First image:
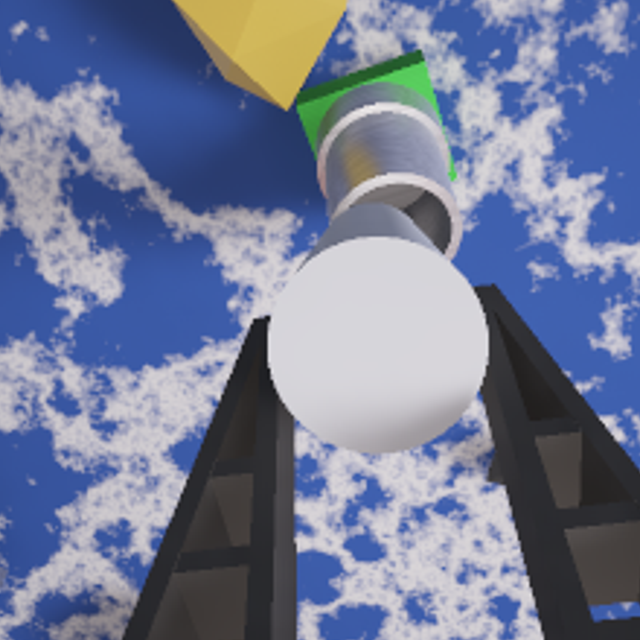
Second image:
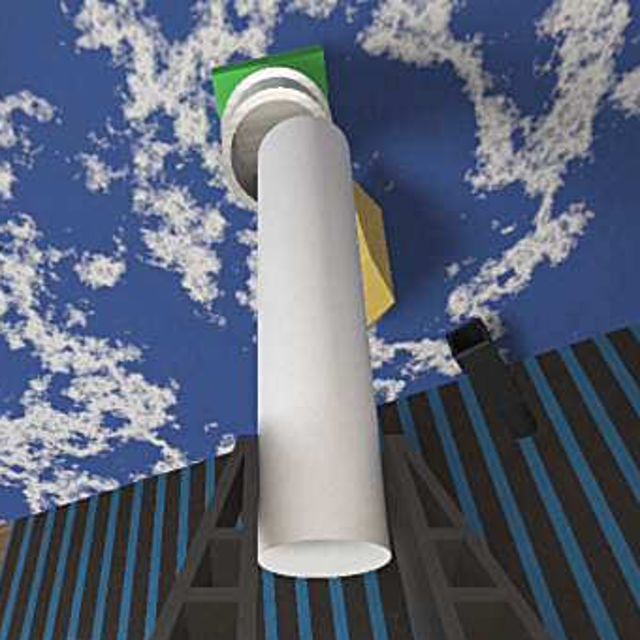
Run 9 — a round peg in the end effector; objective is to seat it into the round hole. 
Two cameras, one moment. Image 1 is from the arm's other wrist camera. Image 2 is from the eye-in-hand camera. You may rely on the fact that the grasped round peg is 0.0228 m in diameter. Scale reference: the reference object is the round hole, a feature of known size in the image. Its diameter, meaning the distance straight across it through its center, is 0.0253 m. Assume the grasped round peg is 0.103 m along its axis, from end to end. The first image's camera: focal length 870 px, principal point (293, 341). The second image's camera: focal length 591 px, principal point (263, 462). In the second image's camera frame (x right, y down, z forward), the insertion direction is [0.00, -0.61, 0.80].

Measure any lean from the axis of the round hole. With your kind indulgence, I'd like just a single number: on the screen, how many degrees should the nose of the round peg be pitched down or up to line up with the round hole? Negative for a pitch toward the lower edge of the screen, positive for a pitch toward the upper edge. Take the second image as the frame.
-27°
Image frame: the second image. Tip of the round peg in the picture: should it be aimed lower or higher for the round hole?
lower
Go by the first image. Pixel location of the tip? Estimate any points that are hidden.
(371, 255)
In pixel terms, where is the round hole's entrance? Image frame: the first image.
(395, 234)
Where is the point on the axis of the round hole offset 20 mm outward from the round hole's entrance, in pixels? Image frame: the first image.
(404, 283)
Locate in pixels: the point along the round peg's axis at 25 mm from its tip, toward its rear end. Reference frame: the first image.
(372, 267)
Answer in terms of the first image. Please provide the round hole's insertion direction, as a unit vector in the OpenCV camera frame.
[0.00, -0.61, 0.80]
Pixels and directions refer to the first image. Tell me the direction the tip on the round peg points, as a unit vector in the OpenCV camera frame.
[0.08, -0.19, 0.98]
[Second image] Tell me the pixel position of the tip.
(303, 159)
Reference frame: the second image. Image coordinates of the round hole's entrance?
(279, 155)
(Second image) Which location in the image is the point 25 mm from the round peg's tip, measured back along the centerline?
(307, 232)
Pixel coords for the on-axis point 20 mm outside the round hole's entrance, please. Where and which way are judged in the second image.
(281, 172)
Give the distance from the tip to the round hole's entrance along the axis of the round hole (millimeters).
6.9
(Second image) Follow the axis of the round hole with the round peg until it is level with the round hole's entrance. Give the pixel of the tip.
(301, 154)
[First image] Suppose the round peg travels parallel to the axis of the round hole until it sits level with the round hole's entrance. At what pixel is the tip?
(369, 239)
